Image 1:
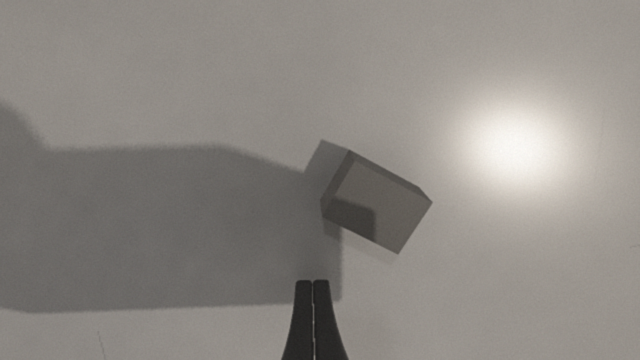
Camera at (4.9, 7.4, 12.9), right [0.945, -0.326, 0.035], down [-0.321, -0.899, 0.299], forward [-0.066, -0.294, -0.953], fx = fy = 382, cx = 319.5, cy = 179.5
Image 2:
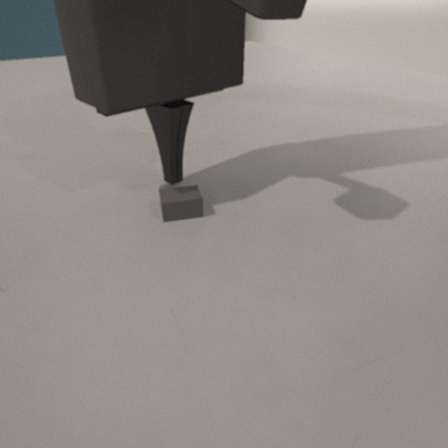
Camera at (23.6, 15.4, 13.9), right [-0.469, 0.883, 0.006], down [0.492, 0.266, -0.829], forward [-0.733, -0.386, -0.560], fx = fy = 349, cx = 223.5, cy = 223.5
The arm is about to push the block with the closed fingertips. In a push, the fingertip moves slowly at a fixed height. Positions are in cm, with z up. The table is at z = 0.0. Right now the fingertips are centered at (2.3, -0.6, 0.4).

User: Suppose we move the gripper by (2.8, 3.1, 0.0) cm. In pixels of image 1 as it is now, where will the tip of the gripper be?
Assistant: (358, 195)

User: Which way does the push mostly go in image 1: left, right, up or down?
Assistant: up

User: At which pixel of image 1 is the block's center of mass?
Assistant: (373, 201)

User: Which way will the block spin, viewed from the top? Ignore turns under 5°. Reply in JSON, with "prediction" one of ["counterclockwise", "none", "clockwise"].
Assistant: {"prediction": "clockwise"}

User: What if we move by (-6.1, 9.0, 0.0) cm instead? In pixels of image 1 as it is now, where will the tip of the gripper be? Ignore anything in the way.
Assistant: (36, 119)
